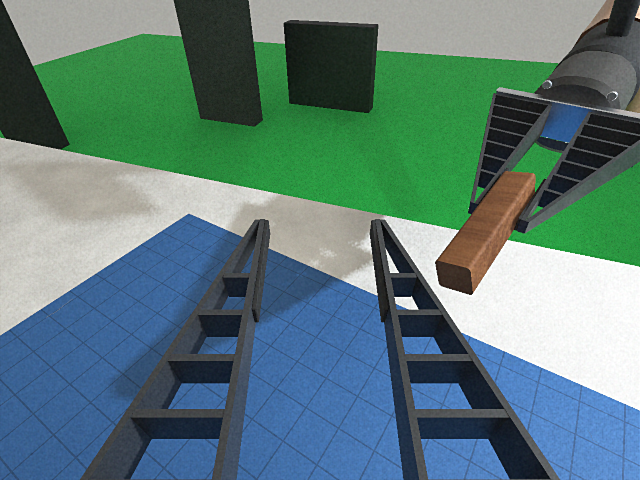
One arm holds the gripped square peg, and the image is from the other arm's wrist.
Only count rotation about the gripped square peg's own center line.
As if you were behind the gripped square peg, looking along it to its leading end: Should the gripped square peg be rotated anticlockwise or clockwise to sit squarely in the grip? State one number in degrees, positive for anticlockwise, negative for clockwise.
15.0
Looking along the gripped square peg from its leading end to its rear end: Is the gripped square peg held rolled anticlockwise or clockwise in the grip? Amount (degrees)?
Anticlockwise, 15.0°
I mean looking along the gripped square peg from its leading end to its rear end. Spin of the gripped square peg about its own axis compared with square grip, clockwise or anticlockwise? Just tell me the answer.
Anticlockwise
